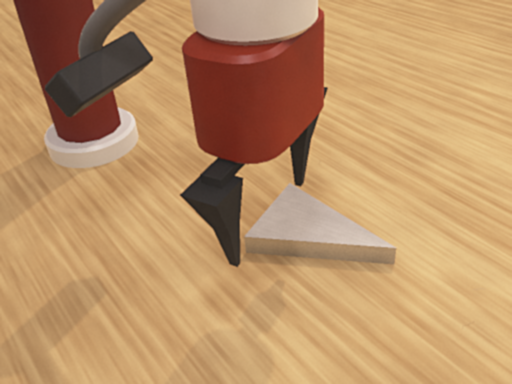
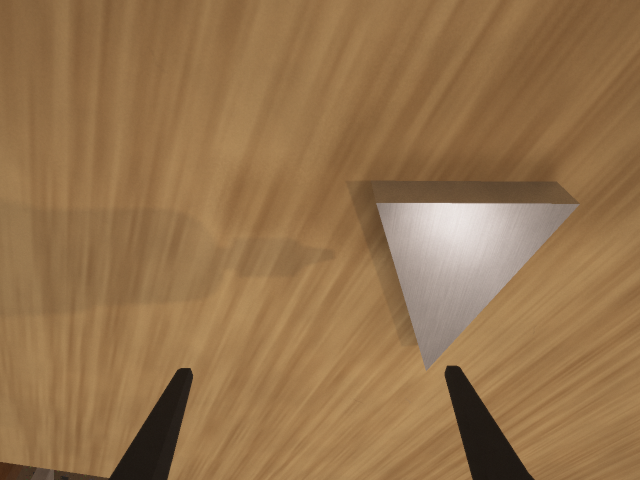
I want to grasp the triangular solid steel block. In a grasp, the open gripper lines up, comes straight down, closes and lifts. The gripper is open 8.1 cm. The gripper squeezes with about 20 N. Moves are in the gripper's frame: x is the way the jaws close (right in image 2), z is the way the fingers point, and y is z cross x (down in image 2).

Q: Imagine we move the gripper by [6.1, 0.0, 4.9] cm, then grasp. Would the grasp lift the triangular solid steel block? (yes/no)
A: yes

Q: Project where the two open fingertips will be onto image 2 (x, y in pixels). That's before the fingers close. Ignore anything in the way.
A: [366, 267] and [557, 265]

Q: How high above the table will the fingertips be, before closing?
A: 1.1 cm
